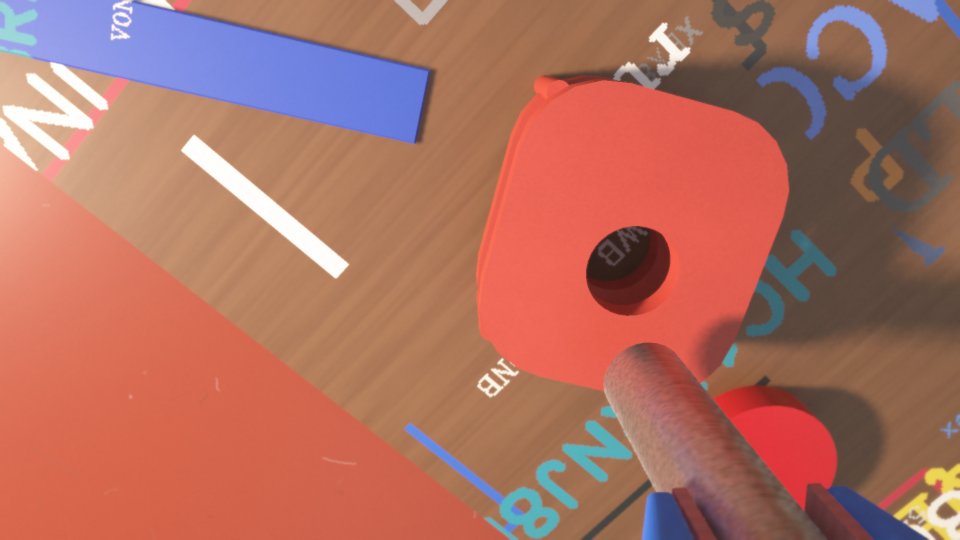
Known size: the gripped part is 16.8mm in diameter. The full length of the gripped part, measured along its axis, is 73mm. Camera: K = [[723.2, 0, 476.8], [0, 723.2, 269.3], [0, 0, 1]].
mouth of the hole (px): (632, 271)
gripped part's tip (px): (644, 380)
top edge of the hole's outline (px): (635, 226)
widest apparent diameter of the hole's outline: 95 px
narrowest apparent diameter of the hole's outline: 87 px
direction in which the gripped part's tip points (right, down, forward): [-0.08, -0.31, 0.95]
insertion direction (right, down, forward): [-0.03, -0.30, 0.95]
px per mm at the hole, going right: 4.7
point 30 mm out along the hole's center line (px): (673, 323)
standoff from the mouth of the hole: 13 mm
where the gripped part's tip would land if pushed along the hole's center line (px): (629, 353)
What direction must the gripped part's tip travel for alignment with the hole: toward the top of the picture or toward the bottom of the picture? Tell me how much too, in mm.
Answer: up, 19 mm
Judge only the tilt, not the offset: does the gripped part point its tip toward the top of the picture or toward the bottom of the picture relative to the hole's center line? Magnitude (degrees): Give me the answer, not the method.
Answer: up, 1°
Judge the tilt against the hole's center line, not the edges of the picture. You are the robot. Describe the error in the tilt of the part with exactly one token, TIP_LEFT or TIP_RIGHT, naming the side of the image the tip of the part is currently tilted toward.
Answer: TIP_LEFT
